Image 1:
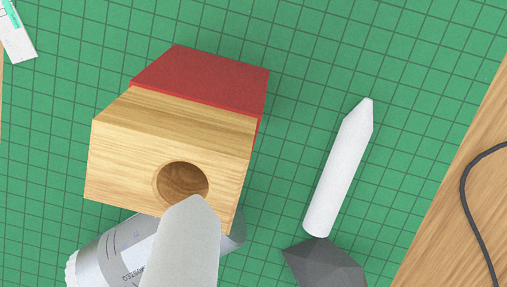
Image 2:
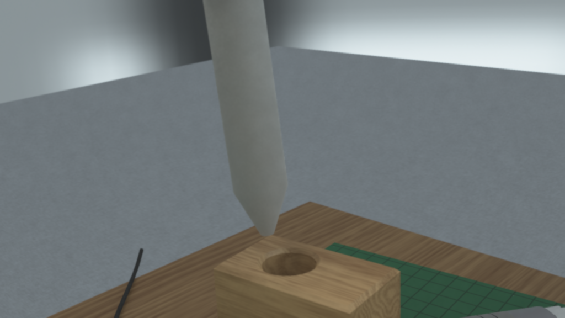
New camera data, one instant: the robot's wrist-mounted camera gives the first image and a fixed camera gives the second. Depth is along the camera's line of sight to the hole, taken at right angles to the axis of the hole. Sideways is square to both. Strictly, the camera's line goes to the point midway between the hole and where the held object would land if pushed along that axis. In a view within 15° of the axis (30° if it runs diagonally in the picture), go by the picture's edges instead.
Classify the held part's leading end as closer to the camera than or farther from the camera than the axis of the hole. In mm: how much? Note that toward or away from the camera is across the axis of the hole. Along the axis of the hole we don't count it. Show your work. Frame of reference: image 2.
Image 2: tip at [267, 233], hole at [288, 261]
Image 1: tip at [196, 200], hole at [181, 186]
Let g be the gap along the axis, d the offset away from image 2's camera, and s the offset to the right in image 2
s ≈ -8.9 mm
In image 2 it looks 12.7 mm out along the axis: 0.9 g + 0.45 d + 0.01 s = 12.7
In image 1 it looks 8.3 mm across the axis (right is positive): 0.76 d - 0.65 s = 8.3
Solving: g = 12.6 mm, d = 3.3 mm
Final answer: farther, 3.3 mm
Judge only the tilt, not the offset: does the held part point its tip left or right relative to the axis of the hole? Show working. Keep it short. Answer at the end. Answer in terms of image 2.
Tip at [267, 233]
50 mm back along its center line: [251, 125]
If it were straight, that would be at [260, 125]
The difference has a component of 9.2 px left
At about 2.35 px/mm, that's 9.2 / 2.35 = 3.9 mm
Its rear end leans asin(3.9 / 50) = 4° that way, so its tip points right
Final answer: right
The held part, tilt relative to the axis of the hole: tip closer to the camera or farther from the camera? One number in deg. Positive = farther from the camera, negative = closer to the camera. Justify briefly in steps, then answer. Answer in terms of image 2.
If it were straight, the held part would be seen about 66° from end-on
It's seen about 68° from end-on
Its rear end leans 68 - 66 = 2° farther from the camera, so its tip points closer to the camera
Final answer: -2
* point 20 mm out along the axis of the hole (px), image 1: [171, 209]
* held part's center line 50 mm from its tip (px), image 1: [180, 276]
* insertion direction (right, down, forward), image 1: [0.07, -0.39, 0.92]
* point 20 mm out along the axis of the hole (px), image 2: [286, 220]
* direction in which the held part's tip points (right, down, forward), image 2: [0.13, 0.95, 0.28]
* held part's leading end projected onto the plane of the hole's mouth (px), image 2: [268, 259]
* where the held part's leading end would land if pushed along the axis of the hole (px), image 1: [201, 186]
